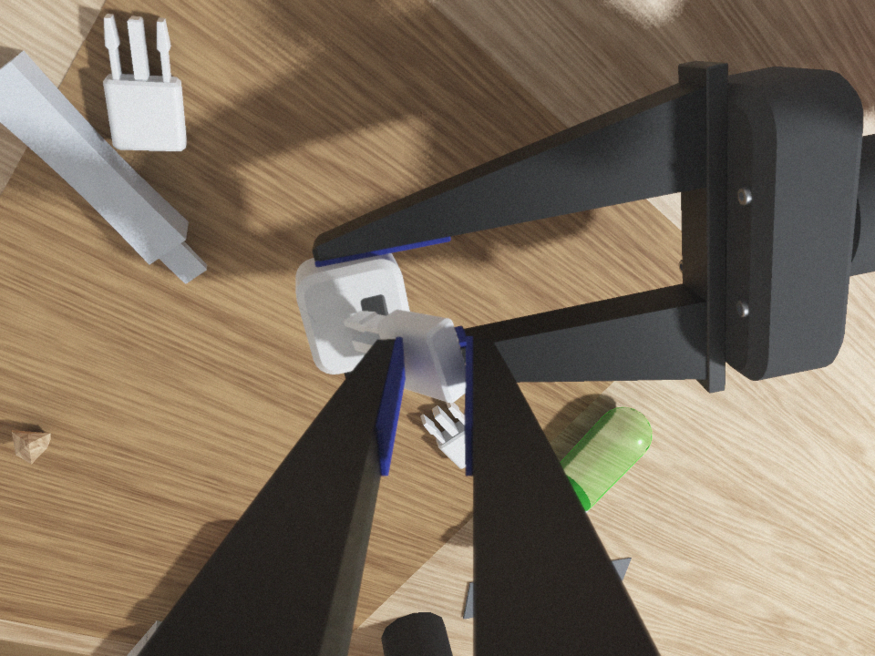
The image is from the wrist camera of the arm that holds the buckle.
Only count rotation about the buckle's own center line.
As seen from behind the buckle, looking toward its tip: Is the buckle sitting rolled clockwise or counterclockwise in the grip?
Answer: counterclockwise
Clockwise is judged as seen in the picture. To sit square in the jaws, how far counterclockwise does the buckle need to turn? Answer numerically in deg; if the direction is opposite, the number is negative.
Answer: -20
